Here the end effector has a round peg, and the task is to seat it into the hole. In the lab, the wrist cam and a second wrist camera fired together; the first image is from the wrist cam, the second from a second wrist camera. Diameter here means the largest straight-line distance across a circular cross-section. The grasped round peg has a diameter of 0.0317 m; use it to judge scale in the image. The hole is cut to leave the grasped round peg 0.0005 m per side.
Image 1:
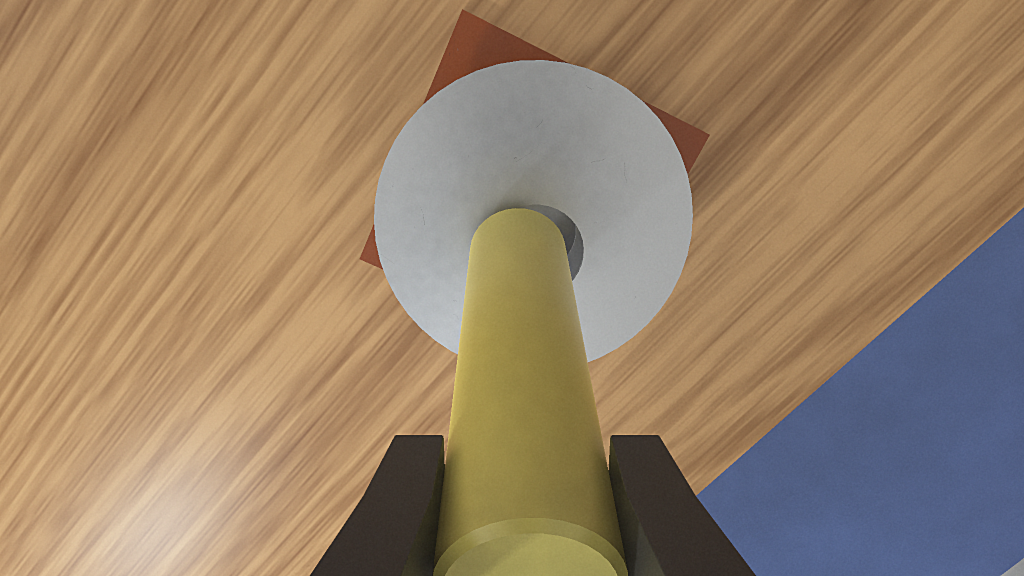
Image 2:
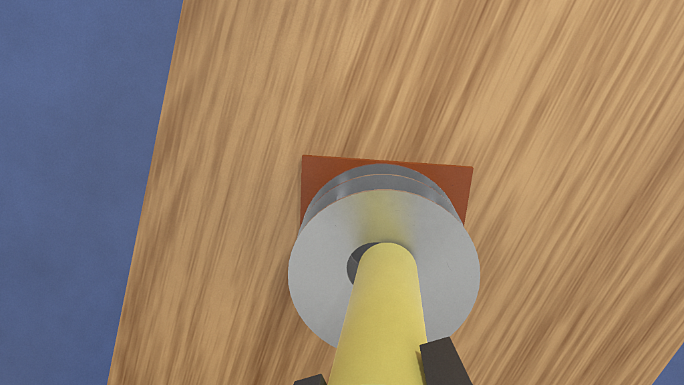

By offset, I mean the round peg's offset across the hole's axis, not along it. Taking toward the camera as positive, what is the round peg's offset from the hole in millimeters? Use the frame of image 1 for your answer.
1.7 mm

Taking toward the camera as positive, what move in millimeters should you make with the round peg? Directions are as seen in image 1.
-1.7 mm

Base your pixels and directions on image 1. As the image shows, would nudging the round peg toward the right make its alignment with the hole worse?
No

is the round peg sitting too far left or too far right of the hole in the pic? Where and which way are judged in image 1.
too far left

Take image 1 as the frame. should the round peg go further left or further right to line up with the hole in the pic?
further right

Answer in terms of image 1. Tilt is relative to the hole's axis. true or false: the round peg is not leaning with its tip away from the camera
true
